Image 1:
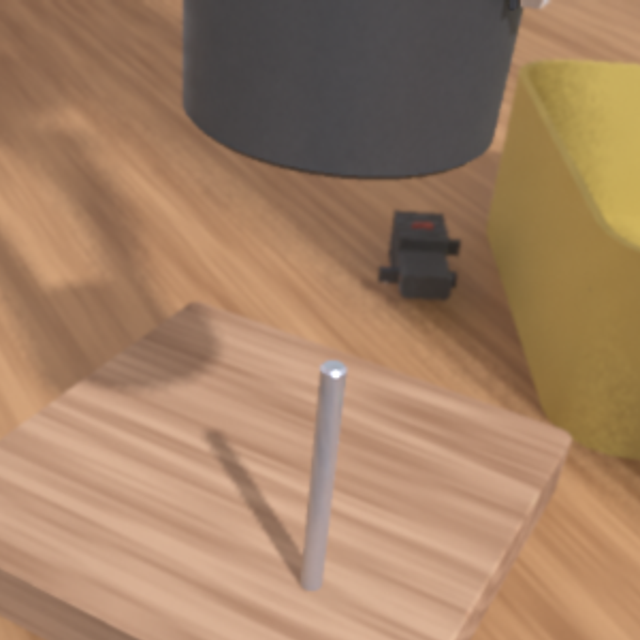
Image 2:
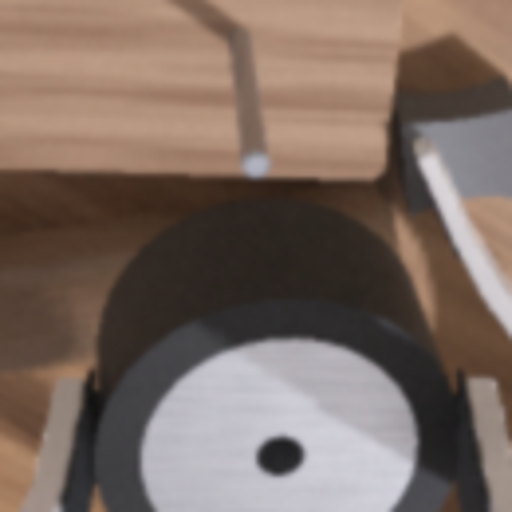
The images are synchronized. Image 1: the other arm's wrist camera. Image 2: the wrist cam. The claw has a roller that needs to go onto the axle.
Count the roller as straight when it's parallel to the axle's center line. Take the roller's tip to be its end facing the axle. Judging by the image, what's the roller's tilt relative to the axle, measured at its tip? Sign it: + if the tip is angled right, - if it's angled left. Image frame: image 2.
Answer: -2°
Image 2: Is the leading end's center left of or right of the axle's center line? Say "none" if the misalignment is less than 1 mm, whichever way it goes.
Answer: left
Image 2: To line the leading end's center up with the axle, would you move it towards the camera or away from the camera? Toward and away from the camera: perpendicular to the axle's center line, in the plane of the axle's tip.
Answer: towards
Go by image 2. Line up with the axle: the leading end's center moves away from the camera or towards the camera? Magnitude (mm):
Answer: towards, 3.0 mm
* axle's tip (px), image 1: x=333, y=365
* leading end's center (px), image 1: x=338, y=117
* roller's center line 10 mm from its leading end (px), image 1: x=348, y=28
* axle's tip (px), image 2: x=256, y=166
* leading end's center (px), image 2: x=261, y=338
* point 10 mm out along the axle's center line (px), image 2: x=260, y=201
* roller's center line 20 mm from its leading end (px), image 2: x=279, y=449
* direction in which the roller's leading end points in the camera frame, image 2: [-0.10, -0.40, 0.91]
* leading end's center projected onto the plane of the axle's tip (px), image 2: x=245, y=187
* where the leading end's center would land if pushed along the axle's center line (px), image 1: x=315, y=372
